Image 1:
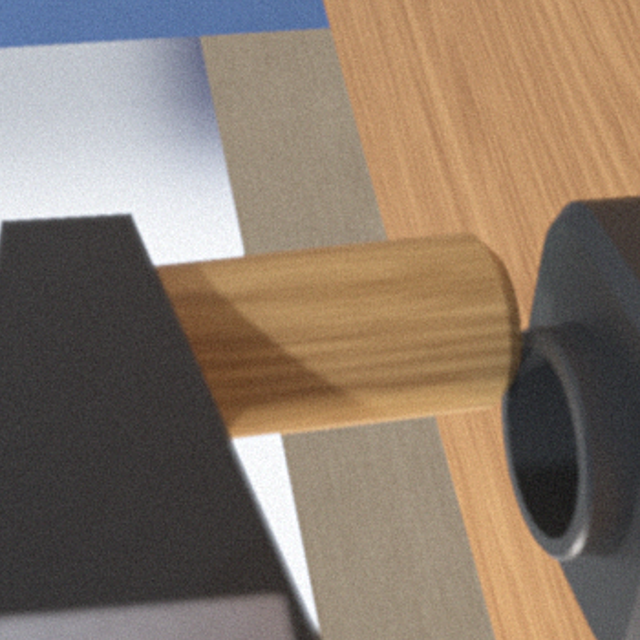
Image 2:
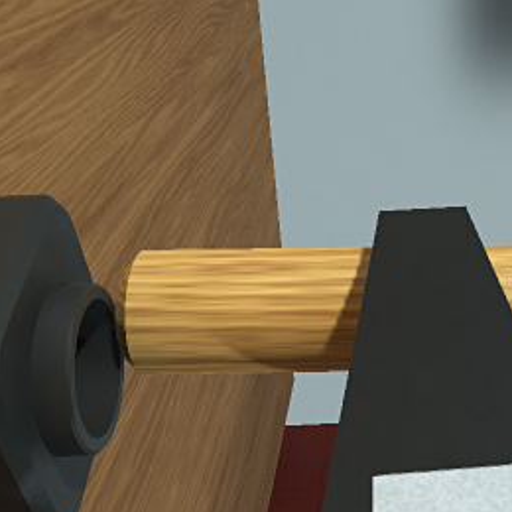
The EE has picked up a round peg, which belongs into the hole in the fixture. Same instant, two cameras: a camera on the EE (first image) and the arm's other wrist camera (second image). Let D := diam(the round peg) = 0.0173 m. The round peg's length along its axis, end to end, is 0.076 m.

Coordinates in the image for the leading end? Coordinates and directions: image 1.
(494, 317)

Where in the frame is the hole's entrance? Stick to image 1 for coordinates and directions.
(540, 442)

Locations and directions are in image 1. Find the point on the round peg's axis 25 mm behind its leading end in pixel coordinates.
(244, 346)

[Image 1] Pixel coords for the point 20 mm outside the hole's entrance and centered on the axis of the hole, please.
(328, 463)

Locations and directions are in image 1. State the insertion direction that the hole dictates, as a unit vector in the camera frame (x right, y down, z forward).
[0.99, -0.08, 0.12]

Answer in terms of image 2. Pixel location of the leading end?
(131, 312)

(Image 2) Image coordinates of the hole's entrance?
(99, 367)

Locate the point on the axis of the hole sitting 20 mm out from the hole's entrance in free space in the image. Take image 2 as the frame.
(259, 360)

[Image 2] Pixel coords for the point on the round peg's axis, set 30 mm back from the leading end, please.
(347, 309)

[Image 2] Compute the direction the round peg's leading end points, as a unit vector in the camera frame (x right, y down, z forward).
[-1.00, 0.01, -0.04]

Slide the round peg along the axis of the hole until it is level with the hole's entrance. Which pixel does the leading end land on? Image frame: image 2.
(128, 312)

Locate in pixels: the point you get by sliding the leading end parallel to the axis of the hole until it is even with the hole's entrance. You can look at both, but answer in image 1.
(498, 317)

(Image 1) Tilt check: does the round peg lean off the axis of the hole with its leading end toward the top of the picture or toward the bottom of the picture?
Up

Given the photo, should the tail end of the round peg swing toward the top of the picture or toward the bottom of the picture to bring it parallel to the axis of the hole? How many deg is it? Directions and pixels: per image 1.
Up, 1.6 deg

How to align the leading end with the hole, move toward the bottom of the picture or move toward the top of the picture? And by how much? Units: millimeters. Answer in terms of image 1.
Down, 12 mm

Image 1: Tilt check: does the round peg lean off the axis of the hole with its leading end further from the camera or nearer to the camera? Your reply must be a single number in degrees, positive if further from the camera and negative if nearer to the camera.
1.7

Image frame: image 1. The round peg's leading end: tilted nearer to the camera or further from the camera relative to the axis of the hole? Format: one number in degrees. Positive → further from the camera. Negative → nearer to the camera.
1.7

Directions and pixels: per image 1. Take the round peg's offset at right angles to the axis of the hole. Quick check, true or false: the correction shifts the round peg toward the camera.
True

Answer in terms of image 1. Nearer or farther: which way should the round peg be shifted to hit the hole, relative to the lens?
Nearer
